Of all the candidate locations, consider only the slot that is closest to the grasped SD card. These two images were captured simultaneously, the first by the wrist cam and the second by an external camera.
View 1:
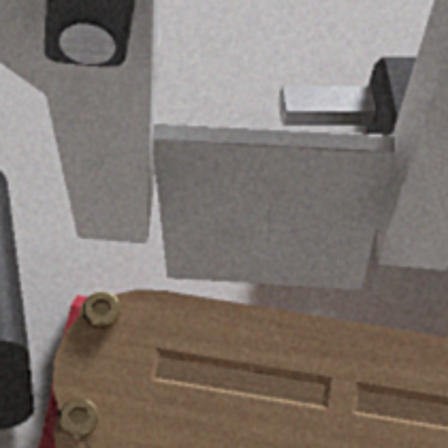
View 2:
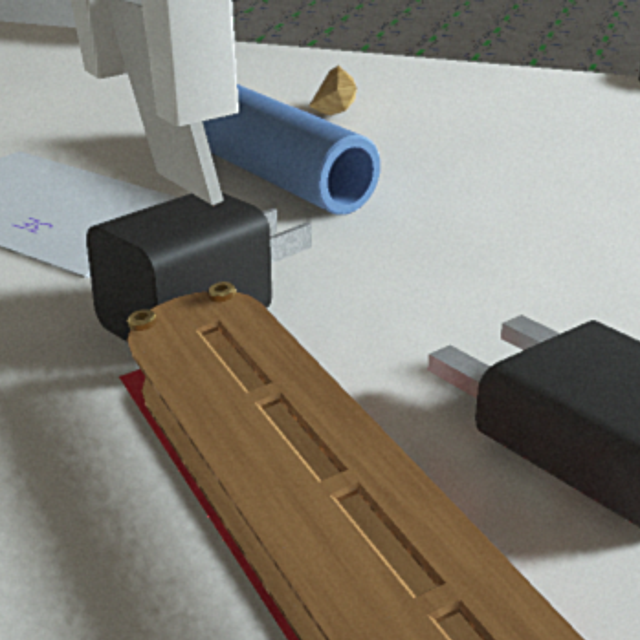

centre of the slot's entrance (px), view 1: [241, 378]
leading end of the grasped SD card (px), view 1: [264, 277]
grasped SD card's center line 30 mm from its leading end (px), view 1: [272, 148]
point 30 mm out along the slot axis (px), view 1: [261, 291]
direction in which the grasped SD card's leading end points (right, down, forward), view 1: [0.01, 0.35, 0.94]
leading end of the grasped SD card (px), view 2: [189, 187]
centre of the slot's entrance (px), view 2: [232, 354]
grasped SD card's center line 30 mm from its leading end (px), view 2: [139, 13]
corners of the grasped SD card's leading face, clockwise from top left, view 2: [157, 173], [167, 169], [223, 201], [212, 206]
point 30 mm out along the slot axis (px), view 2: [201, 215]
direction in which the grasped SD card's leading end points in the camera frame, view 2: [0.20, 0.81, 0.55]
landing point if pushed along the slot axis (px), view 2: [227, 355]
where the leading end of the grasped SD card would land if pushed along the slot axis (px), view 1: [239, 384]
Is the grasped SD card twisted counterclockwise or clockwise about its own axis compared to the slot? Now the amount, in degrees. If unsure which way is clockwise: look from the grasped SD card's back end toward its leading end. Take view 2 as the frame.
counterclockwise, 5°
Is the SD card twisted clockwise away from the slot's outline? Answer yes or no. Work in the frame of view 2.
No
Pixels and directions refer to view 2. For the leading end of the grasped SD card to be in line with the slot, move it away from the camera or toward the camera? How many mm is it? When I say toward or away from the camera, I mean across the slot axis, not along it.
away, 0.1 mm
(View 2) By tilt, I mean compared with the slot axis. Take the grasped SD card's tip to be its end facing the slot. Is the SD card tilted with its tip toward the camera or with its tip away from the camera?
It's tilted 3° with its tip toward the camera.
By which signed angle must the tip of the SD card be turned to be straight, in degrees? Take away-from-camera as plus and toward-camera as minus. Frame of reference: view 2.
+3°
